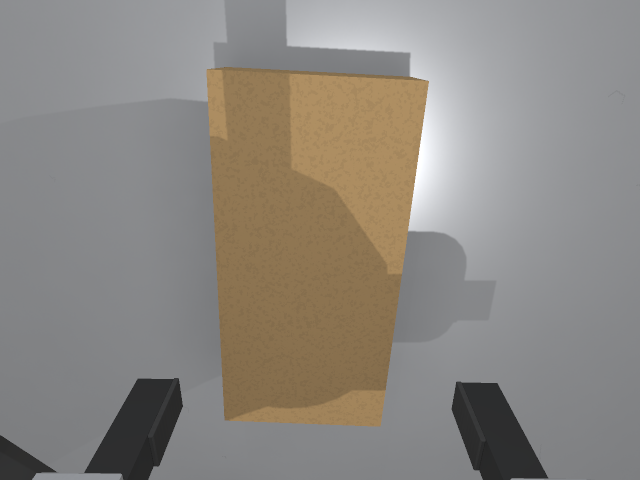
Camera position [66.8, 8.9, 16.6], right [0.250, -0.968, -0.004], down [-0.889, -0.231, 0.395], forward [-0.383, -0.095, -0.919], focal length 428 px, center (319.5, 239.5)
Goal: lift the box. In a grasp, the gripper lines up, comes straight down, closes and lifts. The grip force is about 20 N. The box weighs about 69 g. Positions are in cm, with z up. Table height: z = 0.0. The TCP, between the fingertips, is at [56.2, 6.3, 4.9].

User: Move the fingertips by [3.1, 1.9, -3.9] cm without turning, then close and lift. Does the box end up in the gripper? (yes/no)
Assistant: yes

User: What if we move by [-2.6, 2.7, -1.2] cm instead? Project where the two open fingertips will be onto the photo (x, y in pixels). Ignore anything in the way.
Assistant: [114, 406] and [357, 409]

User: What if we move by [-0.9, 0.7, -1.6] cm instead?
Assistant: [172, 376] and [416, 378]
